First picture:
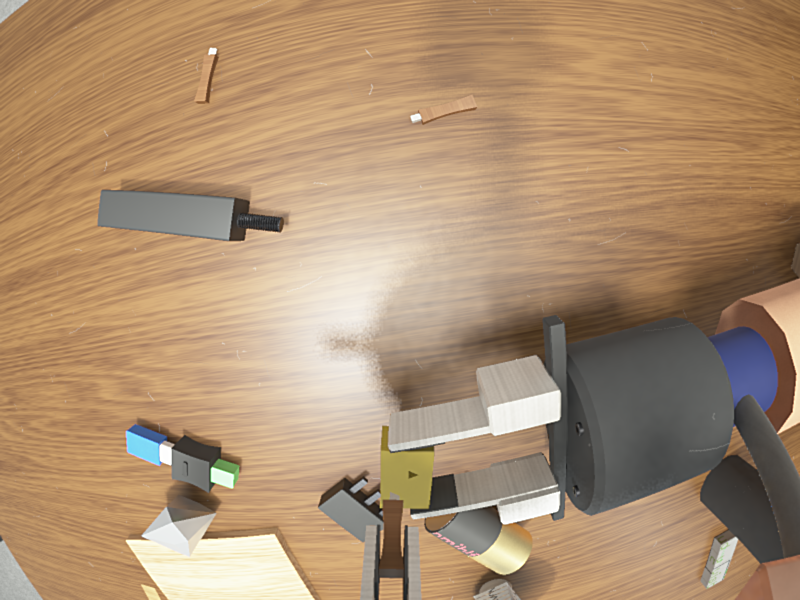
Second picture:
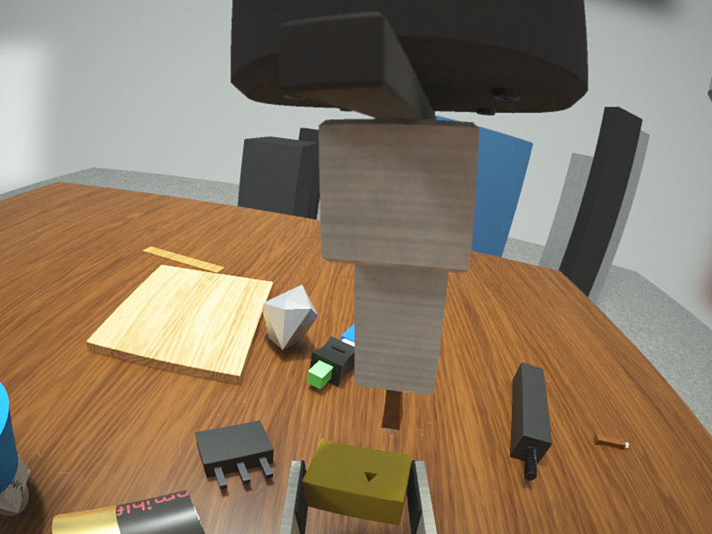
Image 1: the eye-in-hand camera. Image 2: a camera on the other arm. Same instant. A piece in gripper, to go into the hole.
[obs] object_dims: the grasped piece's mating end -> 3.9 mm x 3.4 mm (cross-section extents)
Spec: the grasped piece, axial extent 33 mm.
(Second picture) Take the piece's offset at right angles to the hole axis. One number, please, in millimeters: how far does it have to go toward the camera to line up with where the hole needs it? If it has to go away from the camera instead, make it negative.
+6.3 mm
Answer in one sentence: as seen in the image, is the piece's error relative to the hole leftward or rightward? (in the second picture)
Its error is rightward.
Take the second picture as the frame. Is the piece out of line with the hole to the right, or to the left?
right
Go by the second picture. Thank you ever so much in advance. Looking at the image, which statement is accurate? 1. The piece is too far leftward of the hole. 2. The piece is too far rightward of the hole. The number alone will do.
2
